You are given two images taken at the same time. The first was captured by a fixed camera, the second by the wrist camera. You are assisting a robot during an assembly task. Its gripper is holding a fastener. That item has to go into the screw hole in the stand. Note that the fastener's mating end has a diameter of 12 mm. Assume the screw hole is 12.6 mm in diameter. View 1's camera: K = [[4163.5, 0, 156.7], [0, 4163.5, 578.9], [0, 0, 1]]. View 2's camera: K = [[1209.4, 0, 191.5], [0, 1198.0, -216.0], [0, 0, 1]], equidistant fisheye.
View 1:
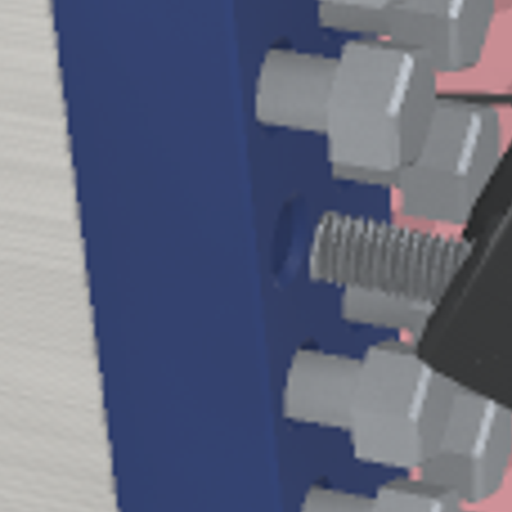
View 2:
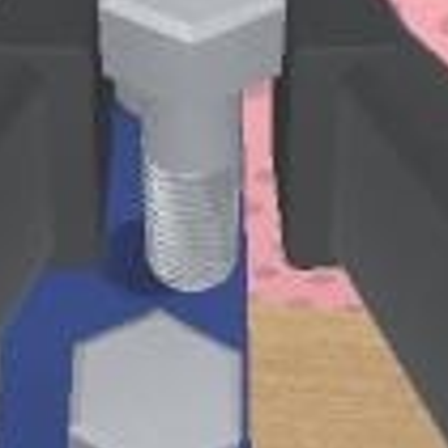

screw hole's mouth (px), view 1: [289, 240]
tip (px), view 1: [318, 244]
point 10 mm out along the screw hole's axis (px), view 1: [346, 250]
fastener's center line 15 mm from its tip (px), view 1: [409, 263]
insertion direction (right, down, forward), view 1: [-0.92, -0.19, 0.35]
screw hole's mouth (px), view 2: [148, 250]
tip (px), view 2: [191, 257]
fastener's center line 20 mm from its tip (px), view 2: [191, 164]
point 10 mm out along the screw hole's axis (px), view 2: [154, 216]
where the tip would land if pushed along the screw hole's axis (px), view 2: [186, 281]
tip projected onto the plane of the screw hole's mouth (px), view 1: [275, 237]

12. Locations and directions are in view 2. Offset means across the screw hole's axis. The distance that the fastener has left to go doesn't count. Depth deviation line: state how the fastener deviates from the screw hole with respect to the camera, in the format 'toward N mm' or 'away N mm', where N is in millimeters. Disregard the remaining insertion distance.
toward 3.8 mm

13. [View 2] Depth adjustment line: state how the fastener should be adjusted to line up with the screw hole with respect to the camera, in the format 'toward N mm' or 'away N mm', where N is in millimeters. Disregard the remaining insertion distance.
away 3.8 mm

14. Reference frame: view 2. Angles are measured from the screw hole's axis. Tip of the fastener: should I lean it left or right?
Left.

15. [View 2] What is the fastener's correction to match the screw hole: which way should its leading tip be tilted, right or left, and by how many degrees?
Left, 7 degrees

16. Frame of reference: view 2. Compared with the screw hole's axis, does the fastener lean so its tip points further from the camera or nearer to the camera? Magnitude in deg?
6° nearer

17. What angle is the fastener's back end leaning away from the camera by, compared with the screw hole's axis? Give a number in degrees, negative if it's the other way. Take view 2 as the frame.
6

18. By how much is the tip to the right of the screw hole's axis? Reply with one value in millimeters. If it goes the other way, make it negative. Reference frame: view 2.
5.9

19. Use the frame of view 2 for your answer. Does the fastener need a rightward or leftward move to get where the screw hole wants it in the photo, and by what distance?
Leftward, 5.9 mm
